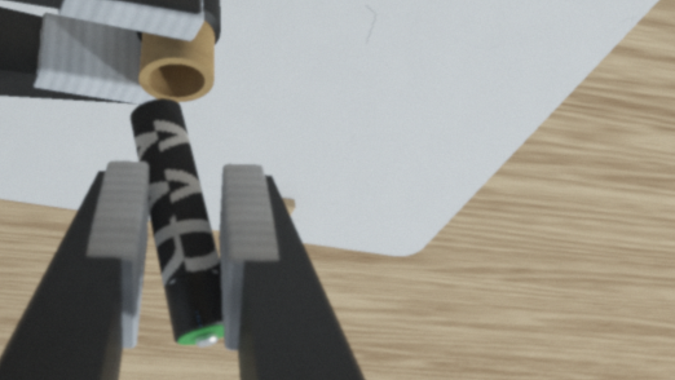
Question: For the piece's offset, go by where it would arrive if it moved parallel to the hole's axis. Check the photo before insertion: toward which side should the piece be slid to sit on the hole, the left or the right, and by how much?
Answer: The right, 4.0 mm

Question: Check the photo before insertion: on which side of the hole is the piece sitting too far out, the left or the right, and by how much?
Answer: The left, 4.0 mm

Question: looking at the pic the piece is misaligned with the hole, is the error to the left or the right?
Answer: to the left

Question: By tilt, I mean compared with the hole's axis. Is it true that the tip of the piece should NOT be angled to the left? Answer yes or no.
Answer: yes

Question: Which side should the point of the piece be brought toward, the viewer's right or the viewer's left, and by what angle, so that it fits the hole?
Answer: The viewer's right, 14°

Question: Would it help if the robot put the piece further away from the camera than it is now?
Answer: Yes
